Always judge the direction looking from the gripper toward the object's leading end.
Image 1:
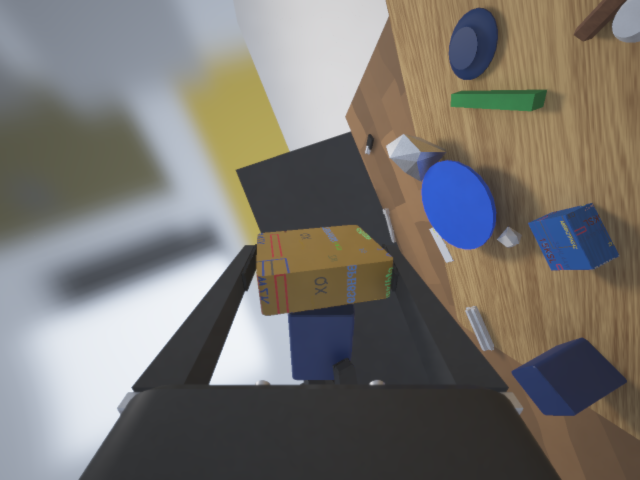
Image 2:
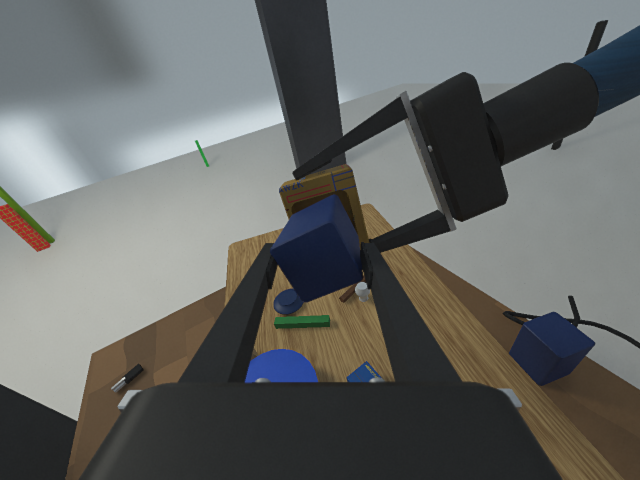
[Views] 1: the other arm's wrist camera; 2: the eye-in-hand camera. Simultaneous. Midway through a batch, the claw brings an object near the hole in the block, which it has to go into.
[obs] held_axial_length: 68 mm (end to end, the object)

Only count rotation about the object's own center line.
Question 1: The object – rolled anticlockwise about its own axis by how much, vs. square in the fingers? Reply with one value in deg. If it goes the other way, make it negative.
28
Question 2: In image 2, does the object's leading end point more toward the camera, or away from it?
away
